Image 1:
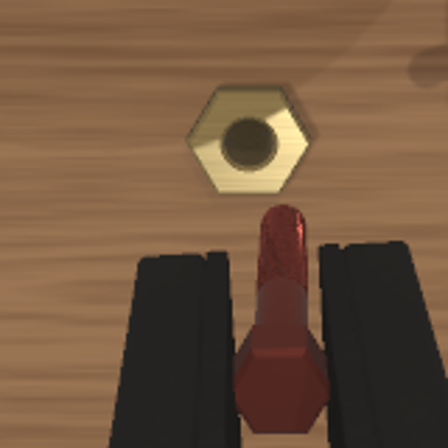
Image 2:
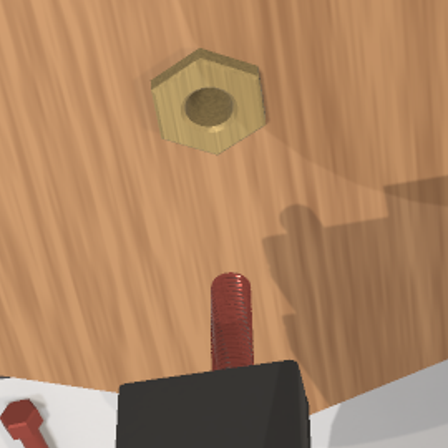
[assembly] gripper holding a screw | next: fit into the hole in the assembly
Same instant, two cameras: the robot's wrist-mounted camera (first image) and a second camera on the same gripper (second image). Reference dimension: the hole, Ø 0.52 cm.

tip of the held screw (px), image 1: (283, 225)
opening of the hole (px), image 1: (249, 144)
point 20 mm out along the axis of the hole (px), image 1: (253, 216)
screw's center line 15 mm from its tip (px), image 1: (281, 305)
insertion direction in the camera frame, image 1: [-0.02, -0.22, 0.98]
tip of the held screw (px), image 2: (230, 286)
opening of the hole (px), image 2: (209, 110)
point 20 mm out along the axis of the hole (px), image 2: (215, 238)
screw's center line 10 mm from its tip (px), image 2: (232, 358)
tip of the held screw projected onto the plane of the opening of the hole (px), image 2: (221, 127)
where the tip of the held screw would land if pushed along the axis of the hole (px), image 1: (273, 135)
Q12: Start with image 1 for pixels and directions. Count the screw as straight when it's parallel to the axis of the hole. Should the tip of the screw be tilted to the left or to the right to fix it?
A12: The tip should be tilted to the left.
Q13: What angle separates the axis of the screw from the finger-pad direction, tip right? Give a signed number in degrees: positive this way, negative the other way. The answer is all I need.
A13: 2
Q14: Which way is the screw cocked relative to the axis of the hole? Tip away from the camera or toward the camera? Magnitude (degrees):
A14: toward, 1°
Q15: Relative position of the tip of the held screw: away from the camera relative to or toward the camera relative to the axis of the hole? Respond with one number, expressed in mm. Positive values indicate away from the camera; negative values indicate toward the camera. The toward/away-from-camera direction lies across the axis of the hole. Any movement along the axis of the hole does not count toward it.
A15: -0.8
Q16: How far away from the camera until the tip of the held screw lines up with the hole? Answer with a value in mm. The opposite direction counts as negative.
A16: 0.8
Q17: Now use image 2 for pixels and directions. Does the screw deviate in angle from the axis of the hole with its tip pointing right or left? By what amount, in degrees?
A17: right, 1°
